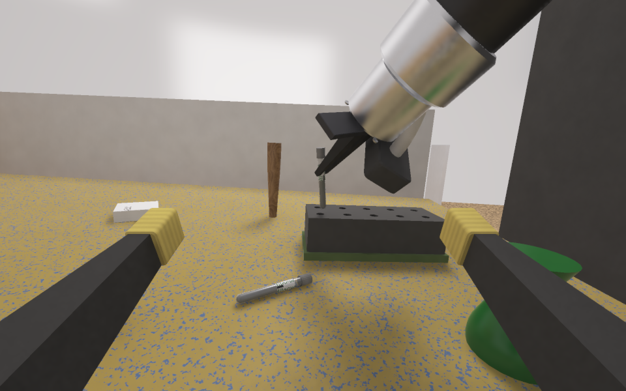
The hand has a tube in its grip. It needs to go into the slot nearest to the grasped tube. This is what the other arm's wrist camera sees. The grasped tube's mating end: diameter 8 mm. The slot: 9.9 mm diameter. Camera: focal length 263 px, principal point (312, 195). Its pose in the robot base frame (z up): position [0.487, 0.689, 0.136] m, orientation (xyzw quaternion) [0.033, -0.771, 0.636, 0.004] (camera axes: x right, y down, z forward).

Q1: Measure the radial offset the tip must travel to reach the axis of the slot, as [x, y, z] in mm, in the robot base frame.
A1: [3.1, -2.4, 0.0]
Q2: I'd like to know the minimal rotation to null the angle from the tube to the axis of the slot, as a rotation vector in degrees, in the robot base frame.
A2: [6, -5, 0]
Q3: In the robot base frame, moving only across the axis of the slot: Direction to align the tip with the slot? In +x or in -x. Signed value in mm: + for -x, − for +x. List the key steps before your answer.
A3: Move right ≈ -3.1 mm, along [-1.00, 0.00, 0.00]
Move away from the camera ≈ 2.4 mm, along [0.00, -1.00, 0.00]
x: -3.1 × -1.0 + 2.4 × 0.0 = 3.1 mm
Answer: -3.1
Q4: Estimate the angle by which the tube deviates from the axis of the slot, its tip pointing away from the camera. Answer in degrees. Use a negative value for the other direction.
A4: 6
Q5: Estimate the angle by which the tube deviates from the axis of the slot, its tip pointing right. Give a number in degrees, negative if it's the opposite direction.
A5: 5
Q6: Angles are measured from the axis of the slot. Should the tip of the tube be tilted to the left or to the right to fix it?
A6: The tip should be tilted to the left.
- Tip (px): (323, 209)
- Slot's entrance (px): (320, 213)
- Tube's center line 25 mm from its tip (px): (322, 189)
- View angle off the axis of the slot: 75°
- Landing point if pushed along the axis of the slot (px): (322, 214)
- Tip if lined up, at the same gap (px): (320, 208)
